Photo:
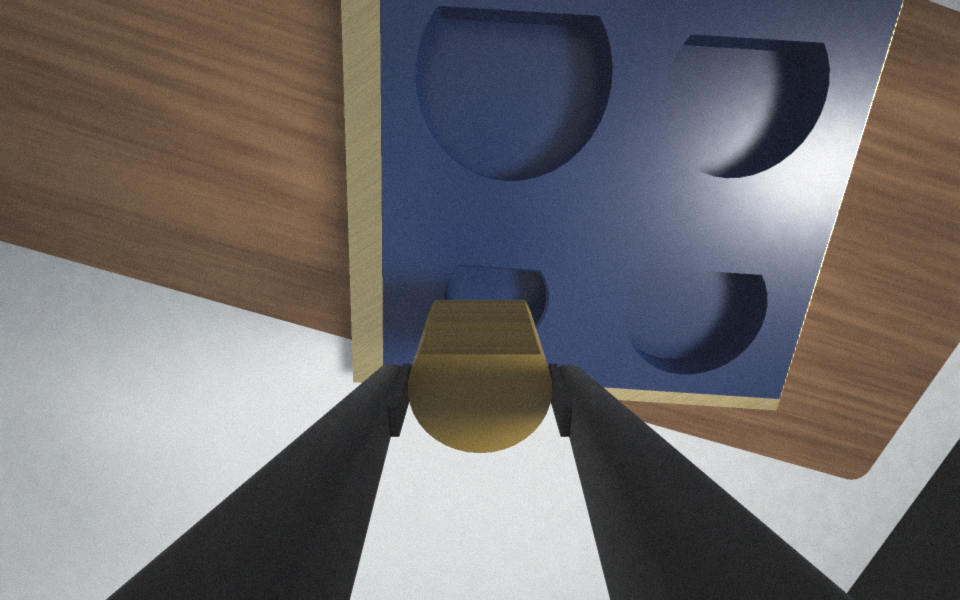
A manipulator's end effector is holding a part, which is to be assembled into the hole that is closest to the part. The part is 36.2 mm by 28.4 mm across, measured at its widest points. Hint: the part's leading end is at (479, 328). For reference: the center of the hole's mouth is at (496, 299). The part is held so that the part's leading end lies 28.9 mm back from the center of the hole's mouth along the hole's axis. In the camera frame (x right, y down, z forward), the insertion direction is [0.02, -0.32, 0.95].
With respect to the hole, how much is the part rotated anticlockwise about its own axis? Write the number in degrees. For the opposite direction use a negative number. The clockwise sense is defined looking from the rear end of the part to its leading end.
+4
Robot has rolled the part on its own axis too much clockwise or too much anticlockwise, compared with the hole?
anticlockwise
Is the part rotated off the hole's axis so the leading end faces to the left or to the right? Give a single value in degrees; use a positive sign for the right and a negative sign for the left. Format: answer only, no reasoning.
-1
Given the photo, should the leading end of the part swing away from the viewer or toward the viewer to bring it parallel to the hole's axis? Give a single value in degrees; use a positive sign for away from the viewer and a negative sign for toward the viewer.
0
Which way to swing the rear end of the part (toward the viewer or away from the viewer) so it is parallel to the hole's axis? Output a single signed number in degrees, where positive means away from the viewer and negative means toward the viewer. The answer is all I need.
0
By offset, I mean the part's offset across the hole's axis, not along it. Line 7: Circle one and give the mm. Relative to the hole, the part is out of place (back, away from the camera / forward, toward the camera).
Back, away from the camera, 1 mm
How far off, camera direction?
1 mm too far from the camera.
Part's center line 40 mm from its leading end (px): (479, 386)
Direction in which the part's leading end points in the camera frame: [0.00, -0.31, 0.95]
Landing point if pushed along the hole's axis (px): (481, 301)
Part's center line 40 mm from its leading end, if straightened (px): (476, 387)
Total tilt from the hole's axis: 1 degree
